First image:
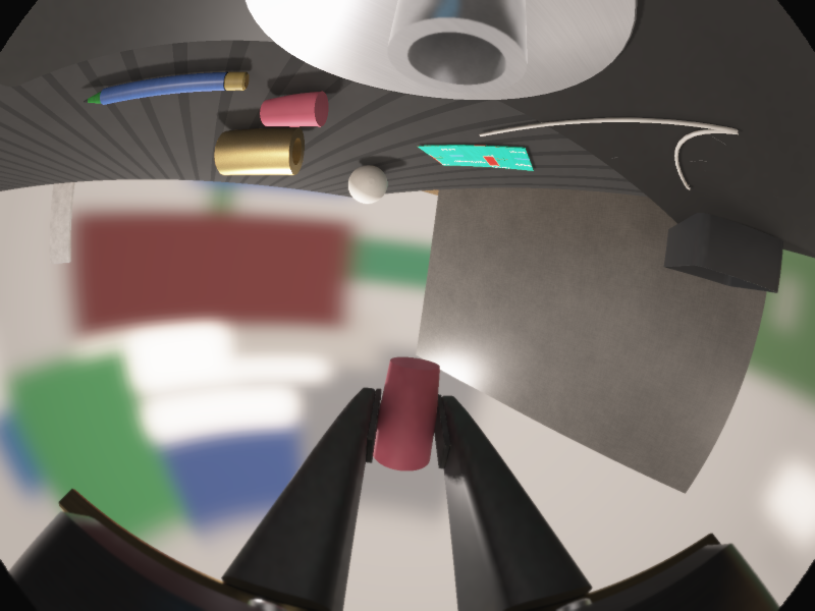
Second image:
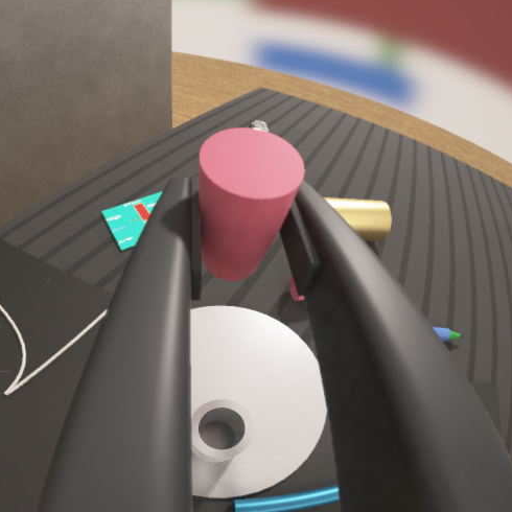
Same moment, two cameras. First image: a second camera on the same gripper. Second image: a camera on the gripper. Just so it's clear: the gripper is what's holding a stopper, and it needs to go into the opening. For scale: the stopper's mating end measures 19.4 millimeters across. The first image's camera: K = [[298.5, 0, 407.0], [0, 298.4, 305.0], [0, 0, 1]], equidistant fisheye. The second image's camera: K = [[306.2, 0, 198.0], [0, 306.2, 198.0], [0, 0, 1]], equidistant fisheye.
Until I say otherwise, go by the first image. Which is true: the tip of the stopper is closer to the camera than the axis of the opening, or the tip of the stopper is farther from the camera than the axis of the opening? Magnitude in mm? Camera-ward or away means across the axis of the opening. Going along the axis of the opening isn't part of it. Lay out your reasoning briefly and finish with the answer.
Tip at (415, 363), opening at (456, 61)
Gap along the axis ≈ 77.5 mm
Pushed straight in, it lands at (447, 121)
Its miss has a component of 59.3 px farther from the camera
Scale that way ≈ 1.72 px/mm
Offset = 59.3 / 1.72 = 34.5 mm
Answer: 34.5 mm farther

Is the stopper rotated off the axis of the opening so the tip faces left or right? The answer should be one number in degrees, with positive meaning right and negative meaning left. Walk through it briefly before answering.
Tip at (415, 363)
30 mm back along its center line: (403, 443)
If it were straight, that would be at (403, 436)
The difference has a component of 0.5 px right
At about 2.8 px/mm, that's 0.5 / 2.8 = 0.2 mm
Its tail end leans asin(0.2 / 30) = 0° that way
Answer: 0

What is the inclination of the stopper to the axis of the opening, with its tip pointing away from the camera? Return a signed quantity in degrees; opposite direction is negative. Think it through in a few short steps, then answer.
If it were straight, the stopper would be seen about 113° from end-on
It's seen about 103° from end-on
Its tail end leans 113 - 103 = 10° closer to the camera, so its tip points farther from the camera
Answer: 10
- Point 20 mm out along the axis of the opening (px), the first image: (447, 145)
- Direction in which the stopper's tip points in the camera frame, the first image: [0.13, -0.99, -0.04]
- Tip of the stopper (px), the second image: (230, 254)
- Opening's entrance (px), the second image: (221, 428)
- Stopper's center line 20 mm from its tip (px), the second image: (241, 208)
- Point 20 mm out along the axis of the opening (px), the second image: (227, 420)
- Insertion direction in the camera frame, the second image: [-0.03, 0.79, 0.62]
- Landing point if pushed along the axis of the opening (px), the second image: (212, 359)

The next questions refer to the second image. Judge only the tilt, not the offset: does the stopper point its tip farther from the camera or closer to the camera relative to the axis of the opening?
Farther
